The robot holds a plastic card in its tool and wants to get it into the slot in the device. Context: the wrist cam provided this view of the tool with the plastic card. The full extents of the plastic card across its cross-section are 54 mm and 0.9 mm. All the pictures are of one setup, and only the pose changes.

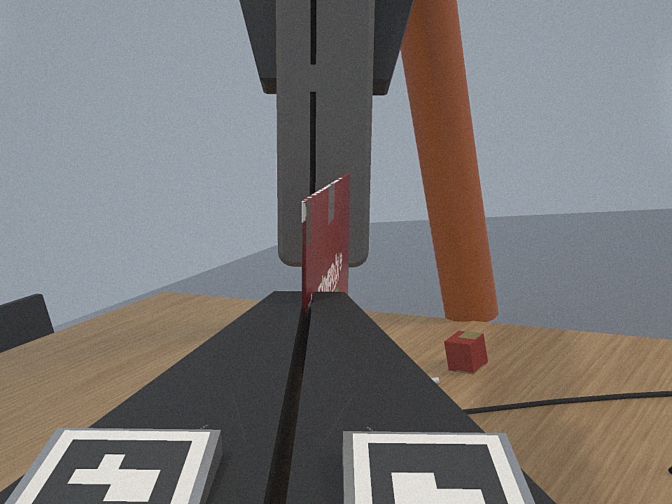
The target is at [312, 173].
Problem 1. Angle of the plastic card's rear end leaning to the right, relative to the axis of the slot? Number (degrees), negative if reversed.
-7

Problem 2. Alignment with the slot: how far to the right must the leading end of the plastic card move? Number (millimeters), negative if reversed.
-12.1

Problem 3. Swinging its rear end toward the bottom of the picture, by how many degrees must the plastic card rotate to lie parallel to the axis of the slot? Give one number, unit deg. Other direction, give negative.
0

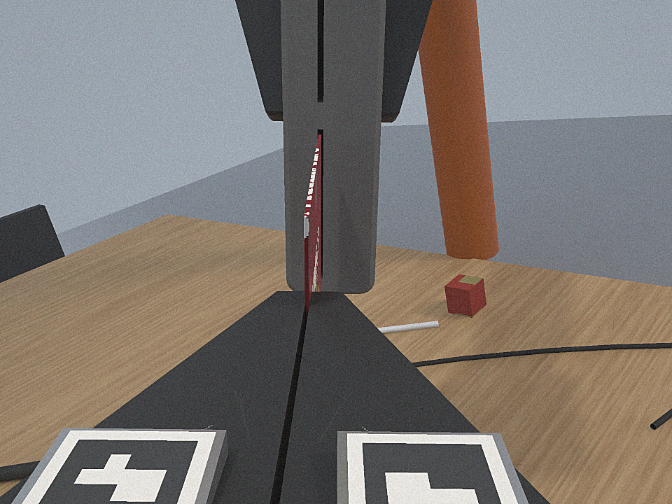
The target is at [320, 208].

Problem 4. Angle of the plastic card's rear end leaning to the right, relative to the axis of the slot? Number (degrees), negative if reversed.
0

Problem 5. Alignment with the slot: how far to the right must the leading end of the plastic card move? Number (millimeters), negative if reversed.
0.0

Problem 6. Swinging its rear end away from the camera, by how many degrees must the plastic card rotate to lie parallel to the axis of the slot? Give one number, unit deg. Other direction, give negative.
0

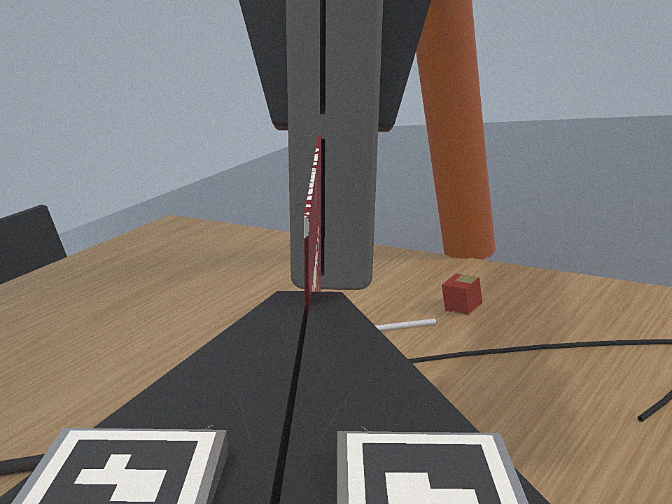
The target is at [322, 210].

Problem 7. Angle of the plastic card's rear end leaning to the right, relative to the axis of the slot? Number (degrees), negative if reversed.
0

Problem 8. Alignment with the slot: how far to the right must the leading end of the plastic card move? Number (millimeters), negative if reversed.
0.8

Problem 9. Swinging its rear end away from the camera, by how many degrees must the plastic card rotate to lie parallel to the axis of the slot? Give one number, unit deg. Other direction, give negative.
0

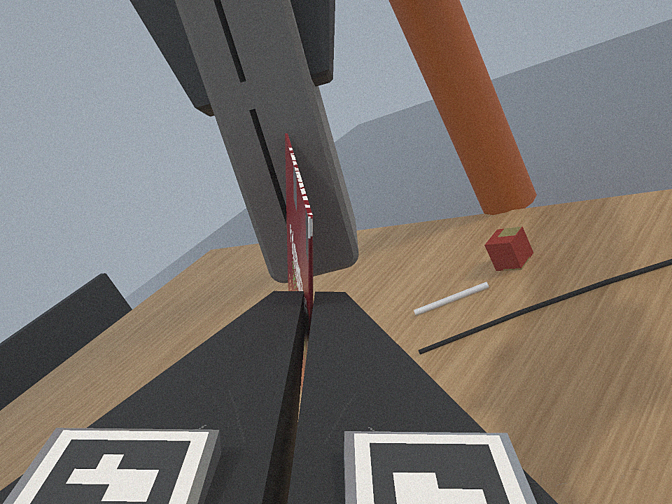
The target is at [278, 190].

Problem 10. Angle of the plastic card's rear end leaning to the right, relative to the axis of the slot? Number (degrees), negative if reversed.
7

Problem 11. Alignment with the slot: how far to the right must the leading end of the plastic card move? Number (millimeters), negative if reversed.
-5.3

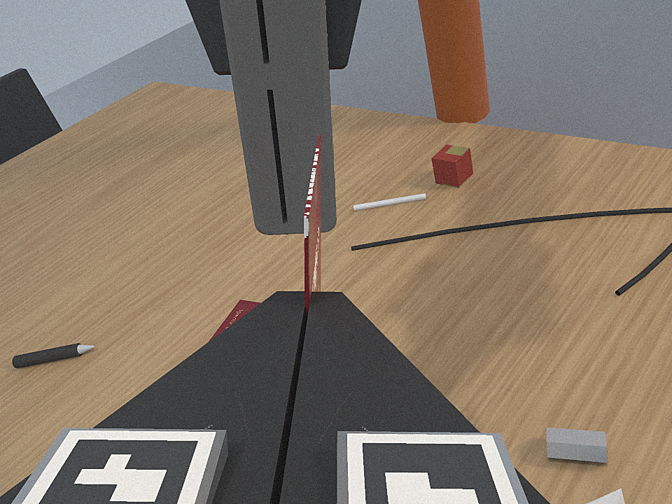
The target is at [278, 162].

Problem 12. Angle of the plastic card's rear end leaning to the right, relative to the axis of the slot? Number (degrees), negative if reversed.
-3

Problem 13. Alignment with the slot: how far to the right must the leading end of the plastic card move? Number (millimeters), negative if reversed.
-15.8

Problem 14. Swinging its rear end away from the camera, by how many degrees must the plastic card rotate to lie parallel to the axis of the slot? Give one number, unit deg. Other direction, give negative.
15

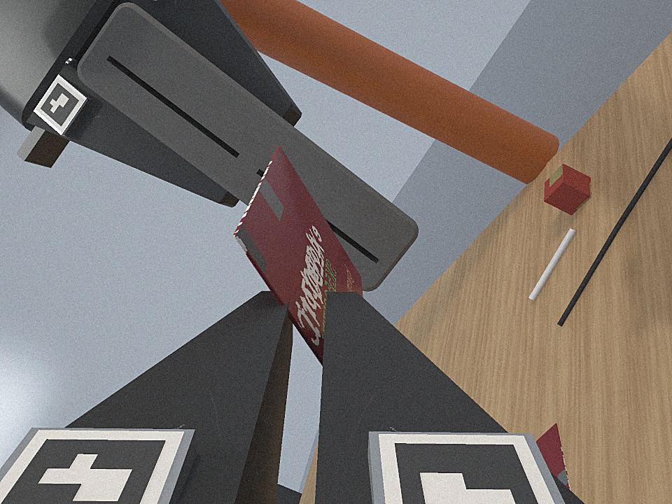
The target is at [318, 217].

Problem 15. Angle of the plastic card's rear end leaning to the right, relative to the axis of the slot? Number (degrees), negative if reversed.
-2

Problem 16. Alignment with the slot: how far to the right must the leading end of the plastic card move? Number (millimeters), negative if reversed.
-0.7

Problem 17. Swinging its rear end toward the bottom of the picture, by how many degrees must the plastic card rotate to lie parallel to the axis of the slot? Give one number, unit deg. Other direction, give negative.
-12

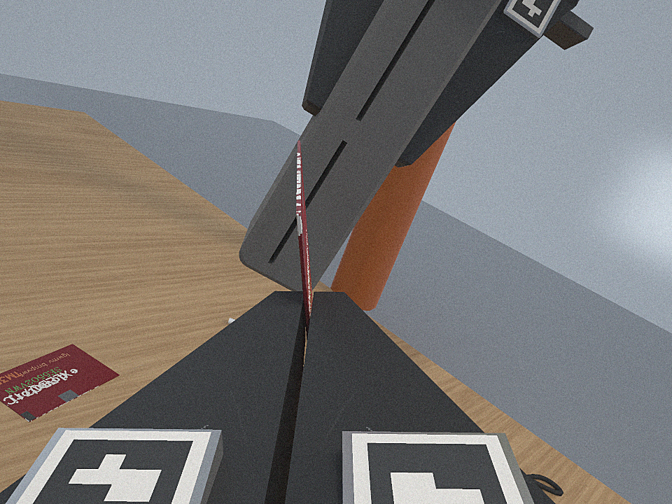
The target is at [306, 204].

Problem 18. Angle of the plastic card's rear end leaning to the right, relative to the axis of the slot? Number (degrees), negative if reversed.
2

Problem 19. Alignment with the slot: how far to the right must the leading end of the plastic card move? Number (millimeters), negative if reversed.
-0.1

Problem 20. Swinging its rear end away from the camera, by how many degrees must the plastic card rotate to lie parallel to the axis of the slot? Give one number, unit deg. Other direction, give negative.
1

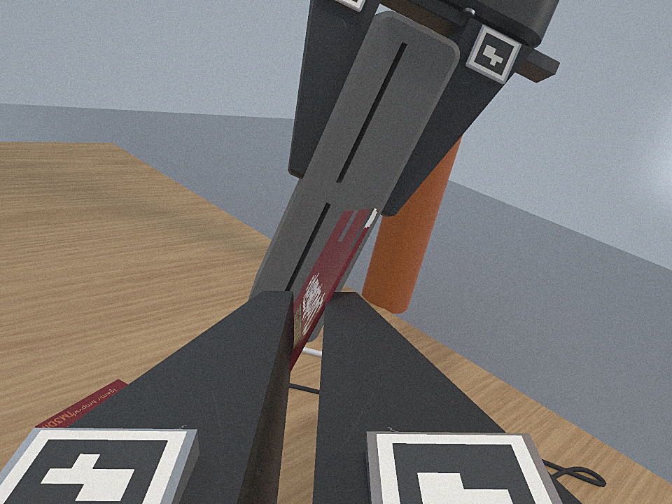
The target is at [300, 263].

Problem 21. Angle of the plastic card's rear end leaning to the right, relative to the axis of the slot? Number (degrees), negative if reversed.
1

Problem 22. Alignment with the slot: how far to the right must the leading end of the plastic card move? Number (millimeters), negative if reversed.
-3.6

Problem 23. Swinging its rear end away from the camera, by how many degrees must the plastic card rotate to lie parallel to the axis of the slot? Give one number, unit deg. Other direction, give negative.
18
